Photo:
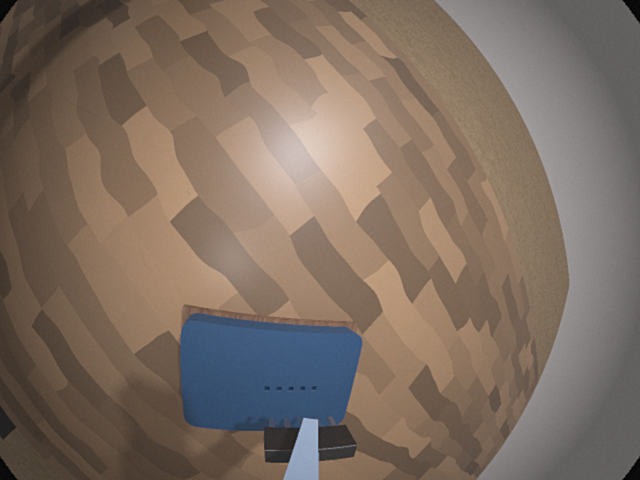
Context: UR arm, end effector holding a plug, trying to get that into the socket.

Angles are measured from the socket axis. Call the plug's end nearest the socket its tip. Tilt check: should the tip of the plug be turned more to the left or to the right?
left
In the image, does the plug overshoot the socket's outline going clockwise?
No.
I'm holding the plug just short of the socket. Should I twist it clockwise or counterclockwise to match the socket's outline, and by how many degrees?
Clockwise, 3 degrees.
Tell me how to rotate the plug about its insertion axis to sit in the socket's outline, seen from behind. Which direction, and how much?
Clockwise, 3 degrees
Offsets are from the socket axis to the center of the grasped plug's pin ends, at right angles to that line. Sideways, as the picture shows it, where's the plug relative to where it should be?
Too far left
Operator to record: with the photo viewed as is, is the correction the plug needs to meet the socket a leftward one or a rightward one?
Rightward
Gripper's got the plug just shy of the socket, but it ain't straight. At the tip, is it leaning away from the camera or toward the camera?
Away
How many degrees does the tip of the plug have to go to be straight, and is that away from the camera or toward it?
6°, toward the camera
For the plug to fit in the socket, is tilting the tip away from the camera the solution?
No
